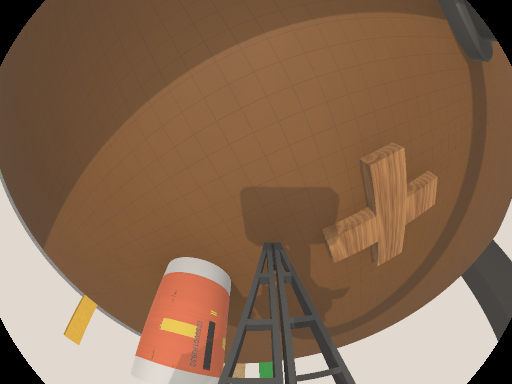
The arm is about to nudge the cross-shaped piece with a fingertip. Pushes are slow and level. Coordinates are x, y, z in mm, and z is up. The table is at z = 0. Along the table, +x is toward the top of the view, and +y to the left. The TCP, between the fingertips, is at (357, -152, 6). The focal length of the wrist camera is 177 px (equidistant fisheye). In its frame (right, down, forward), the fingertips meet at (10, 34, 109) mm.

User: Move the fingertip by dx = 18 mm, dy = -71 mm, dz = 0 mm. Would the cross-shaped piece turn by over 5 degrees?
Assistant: No.

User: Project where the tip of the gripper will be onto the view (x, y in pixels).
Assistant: (376, 218)

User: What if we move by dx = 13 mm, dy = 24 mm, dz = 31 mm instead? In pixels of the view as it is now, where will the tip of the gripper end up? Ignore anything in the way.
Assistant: (226, 272)

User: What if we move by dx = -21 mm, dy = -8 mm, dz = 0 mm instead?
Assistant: (280, 265)
